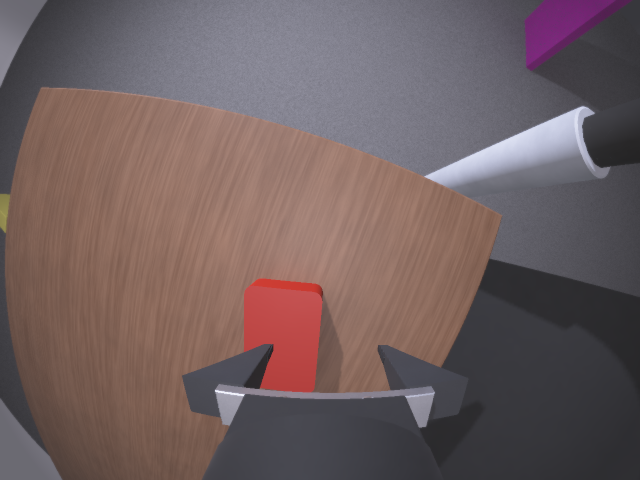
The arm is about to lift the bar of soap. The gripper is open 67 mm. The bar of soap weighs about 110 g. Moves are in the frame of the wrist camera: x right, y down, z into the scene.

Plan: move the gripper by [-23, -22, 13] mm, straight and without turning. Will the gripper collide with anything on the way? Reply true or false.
false

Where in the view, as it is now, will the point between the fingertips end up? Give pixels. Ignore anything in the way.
[290, 310]

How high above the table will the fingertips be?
42 mm
